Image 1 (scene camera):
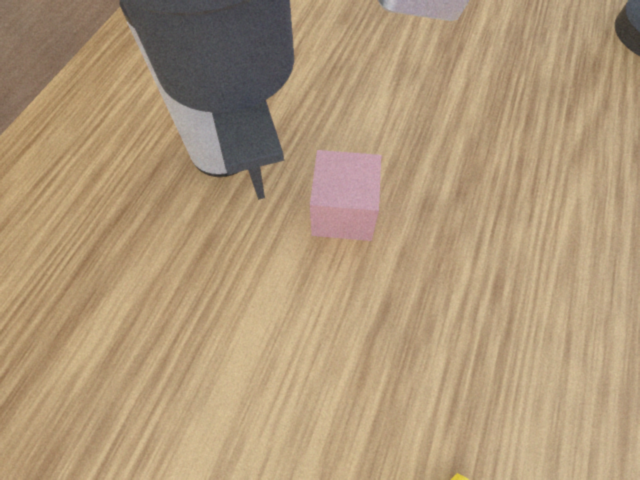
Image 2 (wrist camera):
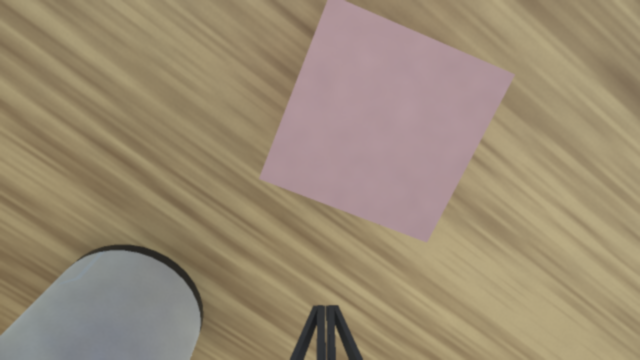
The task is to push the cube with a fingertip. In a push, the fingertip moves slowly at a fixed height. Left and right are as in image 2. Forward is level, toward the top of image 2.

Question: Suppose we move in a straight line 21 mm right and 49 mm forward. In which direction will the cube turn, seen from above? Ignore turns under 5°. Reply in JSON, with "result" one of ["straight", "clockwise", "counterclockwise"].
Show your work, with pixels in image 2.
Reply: The push goes from (325, 312) to (407, 151).
In image 2, it goes mostly up.
The center of mass is at (373, 110). Projected to the push's height, it's at (376, 117).
The push's line passes right of the center of mass.
Pushing up, right of the center of mass, turns it counterclockwise.
Answer: {"result": "counterclockwise"}
